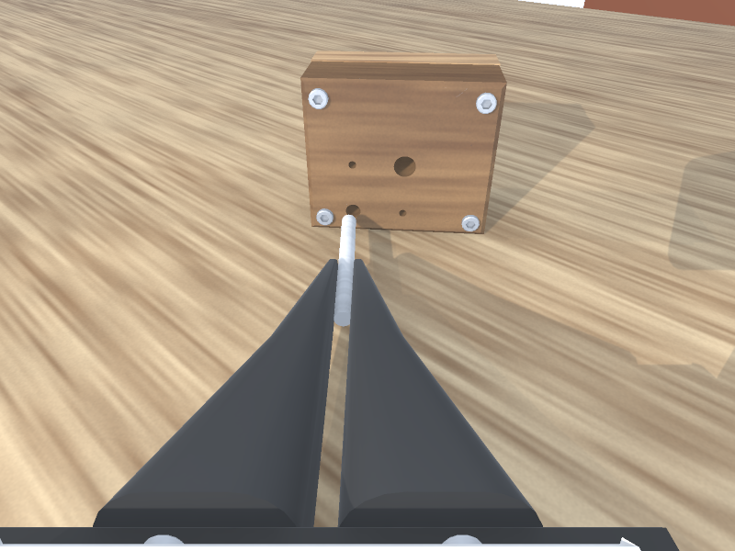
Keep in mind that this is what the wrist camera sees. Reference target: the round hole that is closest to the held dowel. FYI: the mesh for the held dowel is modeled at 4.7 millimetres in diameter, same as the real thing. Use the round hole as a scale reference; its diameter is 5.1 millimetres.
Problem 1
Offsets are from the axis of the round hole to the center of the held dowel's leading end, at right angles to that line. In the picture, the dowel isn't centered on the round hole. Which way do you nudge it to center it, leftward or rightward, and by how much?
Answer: Rightward, 0.7 mm

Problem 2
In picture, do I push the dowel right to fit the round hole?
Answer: Yes

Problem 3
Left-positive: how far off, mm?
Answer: 0.7 mm

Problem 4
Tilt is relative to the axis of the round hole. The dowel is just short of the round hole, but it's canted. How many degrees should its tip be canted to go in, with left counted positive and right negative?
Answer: -5°

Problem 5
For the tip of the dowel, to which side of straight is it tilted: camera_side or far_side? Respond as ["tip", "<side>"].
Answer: ["tip", "far_side"]
